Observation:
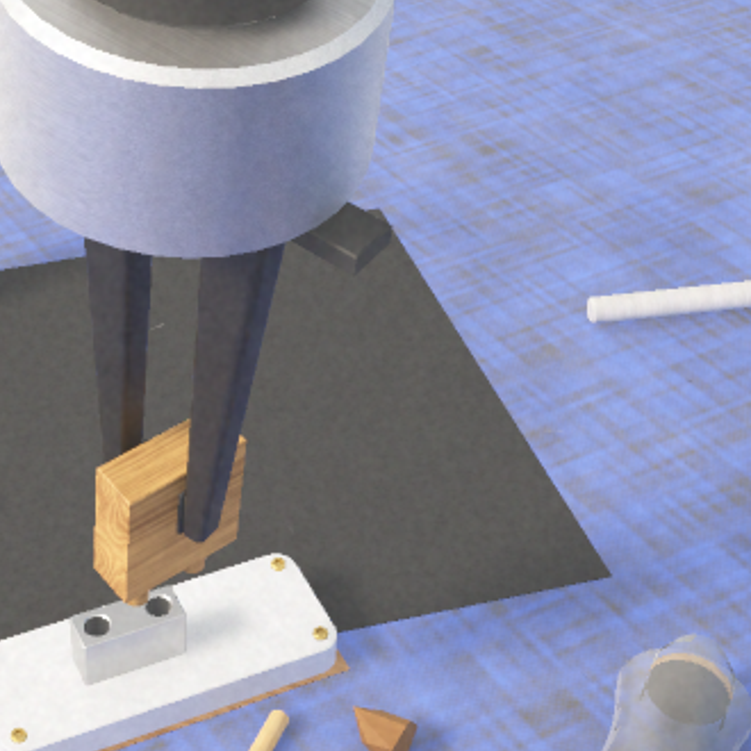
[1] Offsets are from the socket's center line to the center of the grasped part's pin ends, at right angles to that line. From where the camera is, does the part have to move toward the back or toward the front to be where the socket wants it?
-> back

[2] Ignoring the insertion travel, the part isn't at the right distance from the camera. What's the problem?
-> It's too close to the camera.

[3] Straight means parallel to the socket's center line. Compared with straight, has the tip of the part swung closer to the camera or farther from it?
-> farther

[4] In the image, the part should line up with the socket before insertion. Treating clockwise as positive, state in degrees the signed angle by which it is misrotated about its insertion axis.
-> -14°

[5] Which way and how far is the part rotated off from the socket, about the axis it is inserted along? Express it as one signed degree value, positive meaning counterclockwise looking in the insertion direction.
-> +14°

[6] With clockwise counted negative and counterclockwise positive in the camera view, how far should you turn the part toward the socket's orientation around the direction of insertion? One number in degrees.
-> -14°

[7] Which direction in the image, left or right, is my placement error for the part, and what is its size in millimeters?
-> Right, 10 mm

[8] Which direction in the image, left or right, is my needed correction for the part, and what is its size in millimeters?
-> Left, 10 mm

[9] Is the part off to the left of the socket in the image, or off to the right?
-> It's off to the right.

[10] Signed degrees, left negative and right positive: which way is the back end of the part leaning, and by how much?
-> +2°

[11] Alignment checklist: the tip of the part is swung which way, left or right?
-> left

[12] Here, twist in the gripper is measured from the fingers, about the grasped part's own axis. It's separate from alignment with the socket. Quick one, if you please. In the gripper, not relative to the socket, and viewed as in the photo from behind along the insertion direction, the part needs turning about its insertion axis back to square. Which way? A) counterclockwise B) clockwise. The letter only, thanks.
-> A

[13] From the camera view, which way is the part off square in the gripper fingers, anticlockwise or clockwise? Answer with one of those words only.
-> clockwise
